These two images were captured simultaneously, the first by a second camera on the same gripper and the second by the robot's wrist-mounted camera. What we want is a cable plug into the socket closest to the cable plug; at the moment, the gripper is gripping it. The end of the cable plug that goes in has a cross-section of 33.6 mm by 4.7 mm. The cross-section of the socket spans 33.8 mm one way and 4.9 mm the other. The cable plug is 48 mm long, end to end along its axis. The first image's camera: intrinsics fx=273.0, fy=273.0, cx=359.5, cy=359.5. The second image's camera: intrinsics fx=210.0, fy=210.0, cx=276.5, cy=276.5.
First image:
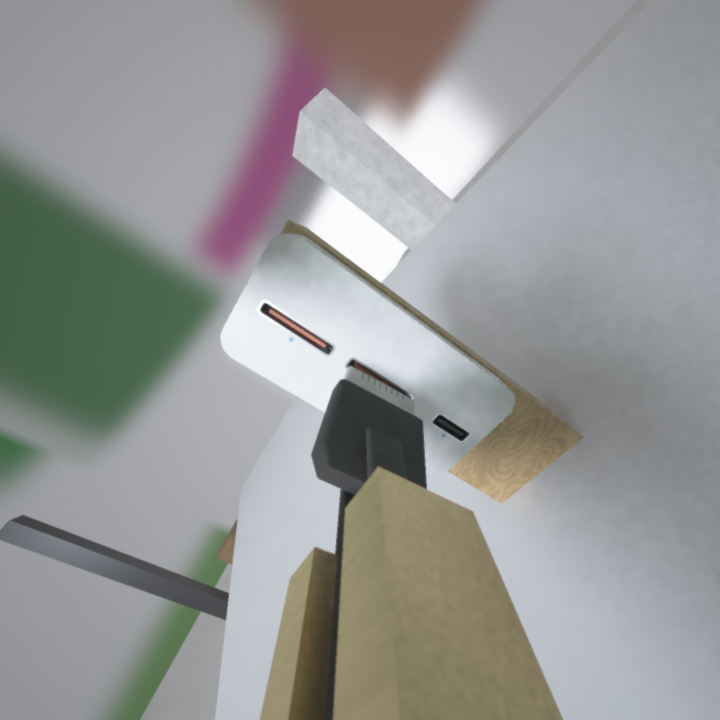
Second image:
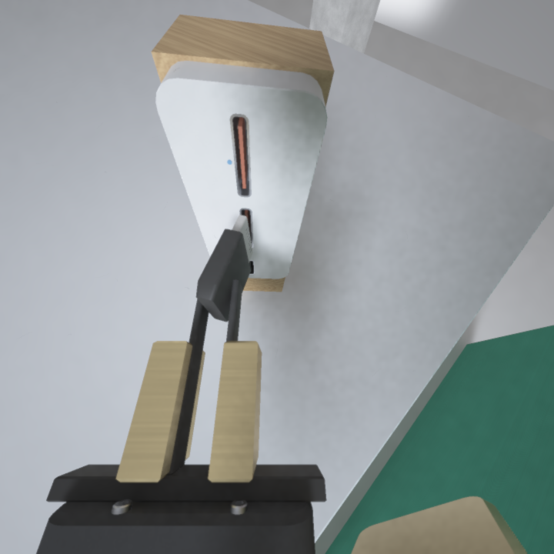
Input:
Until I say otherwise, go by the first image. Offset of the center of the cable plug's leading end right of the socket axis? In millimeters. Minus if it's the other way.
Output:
0.0
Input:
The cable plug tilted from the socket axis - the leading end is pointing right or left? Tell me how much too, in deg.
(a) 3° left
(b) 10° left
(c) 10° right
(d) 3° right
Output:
c
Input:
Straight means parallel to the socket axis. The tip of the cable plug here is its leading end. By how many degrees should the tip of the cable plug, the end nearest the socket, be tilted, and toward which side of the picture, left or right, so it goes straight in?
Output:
10° to the left
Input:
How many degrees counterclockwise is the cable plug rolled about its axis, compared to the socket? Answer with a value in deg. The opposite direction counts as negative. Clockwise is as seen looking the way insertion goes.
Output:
4
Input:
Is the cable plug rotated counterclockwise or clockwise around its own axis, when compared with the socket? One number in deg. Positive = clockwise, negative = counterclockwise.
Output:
-4
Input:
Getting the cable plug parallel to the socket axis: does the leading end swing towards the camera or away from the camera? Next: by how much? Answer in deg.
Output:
away, 12°
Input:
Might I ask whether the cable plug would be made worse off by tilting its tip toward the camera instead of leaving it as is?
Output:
Yes
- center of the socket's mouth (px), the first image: [380, 382]
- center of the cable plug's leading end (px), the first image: [380, 386]
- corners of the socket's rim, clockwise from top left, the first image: [352, 358], [412, 397], [406, 405], [345, 366]
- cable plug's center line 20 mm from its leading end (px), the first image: [376, 421]
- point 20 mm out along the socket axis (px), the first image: [383, 406]
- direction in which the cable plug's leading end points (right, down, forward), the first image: [0.14, -0.57, 0.81]
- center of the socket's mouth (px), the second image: [247, 230]
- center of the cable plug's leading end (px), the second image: [246, 236]
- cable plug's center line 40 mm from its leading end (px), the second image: [219, 296]
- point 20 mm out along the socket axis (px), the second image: [244, 258]
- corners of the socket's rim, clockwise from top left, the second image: [240, 209], [250, 209], [252, 247], [244, 247]
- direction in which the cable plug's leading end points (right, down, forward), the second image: [0.27, -0.85, 0.46]
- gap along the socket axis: 4.1 mm
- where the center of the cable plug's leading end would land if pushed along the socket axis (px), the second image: [247, 230]
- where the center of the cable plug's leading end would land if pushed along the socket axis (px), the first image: [380, 382]
